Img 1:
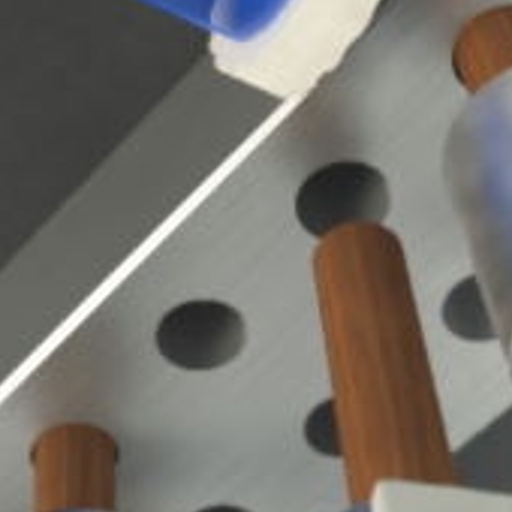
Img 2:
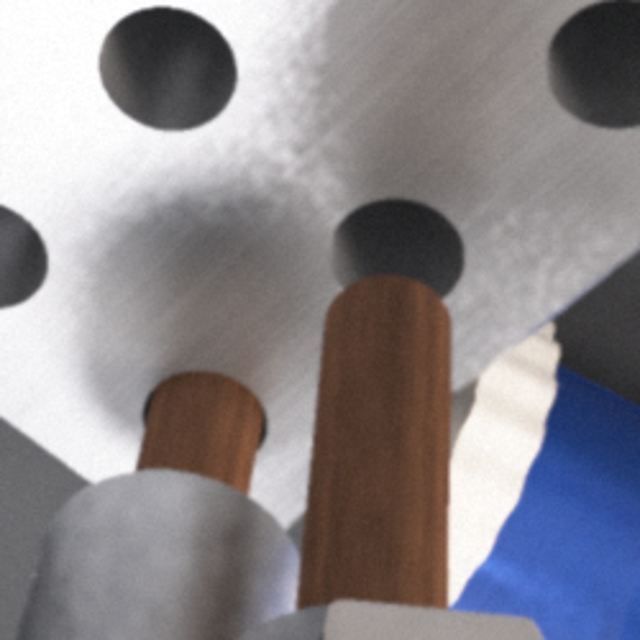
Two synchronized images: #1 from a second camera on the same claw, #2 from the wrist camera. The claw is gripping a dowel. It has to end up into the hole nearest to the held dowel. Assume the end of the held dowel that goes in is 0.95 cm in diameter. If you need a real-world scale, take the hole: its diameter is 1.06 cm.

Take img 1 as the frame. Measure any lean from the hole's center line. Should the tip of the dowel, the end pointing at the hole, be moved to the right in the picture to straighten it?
No
